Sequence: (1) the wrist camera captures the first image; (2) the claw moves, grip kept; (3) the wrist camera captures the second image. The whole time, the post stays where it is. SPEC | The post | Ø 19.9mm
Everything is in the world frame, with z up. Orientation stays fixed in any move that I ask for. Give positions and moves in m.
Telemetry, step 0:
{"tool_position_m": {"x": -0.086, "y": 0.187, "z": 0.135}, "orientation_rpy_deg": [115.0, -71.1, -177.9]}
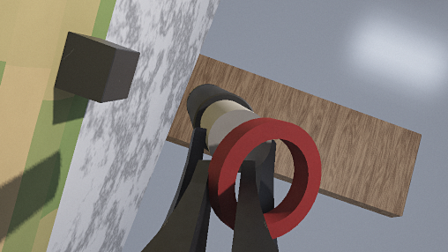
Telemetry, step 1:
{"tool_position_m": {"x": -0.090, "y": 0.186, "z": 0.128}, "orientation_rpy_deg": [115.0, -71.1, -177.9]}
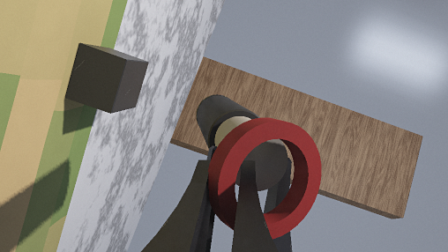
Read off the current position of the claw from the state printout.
{"x": -0.090, "y": 0.186, "z": 0.128}

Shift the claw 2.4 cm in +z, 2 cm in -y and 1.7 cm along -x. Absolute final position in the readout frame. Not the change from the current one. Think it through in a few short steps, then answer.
Now at {"x": -0.090, "y": 0.186, "z": 0.128}
Move by {"x": -0.017, "y": -0.020, "z": 0.024}
x: -0.090 - 0.017 = -0.107
y: 0.186 - 0.020 = 0.166
z: 0.128 + 0.024 = 0.152
Answer: {"x": -0.107, "y": 0.166, "z": 0.152}

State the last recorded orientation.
[115.0, -71.1, -177.9]
